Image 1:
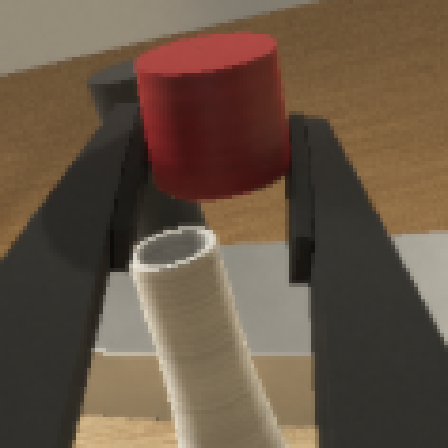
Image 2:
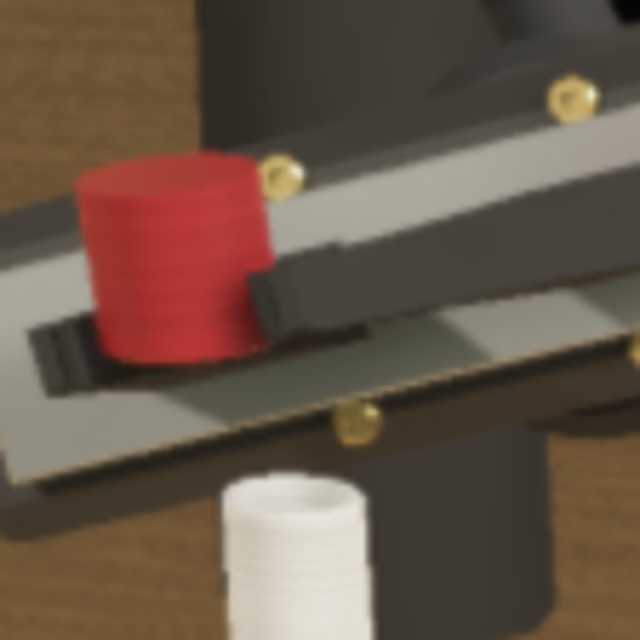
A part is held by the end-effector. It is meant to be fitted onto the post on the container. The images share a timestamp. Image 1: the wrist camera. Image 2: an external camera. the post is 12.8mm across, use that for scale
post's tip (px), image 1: (172, 247)
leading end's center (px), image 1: (223, 173)
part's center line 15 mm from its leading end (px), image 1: (206, 58)
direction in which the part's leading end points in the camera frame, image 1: [0.14, 0.96, 0.25]
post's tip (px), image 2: (292, 495)
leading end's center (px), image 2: (192, 340)
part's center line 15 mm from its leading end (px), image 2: (168, 183)
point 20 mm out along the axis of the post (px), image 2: (280, 281)
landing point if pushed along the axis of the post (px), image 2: (199, 464)
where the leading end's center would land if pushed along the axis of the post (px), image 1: (244, 255)

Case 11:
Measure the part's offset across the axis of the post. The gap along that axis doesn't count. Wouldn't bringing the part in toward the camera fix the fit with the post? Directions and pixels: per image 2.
Yes

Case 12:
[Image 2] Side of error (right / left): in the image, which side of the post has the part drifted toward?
Left

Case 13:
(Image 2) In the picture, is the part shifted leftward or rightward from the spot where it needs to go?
It's shifted leftward.

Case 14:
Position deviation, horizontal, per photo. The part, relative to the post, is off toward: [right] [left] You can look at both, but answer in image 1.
Right

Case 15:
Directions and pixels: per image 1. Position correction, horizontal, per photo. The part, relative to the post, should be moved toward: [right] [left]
Left
